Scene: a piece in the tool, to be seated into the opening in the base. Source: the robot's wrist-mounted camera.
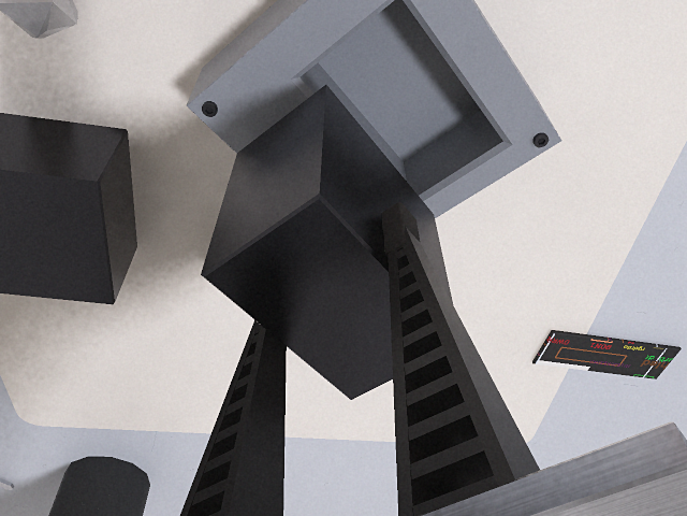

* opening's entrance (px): (406, 113)
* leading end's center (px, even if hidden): (339, 183)
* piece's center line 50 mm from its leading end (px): (337, 278)
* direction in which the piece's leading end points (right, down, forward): [0.00, -0.61, 0.79]
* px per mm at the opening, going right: 3.1
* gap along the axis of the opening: 9.8 mm
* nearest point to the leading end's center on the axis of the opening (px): (408, 127)
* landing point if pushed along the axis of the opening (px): (338, 168)

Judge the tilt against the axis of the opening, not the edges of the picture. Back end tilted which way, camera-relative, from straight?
Toward the camera.

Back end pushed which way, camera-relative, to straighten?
Away from the camera.

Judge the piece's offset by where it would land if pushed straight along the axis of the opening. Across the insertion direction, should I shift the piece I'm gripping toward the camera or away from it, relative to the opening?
I should shift it toward the camera.

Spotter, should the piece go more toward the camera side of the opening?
Yes
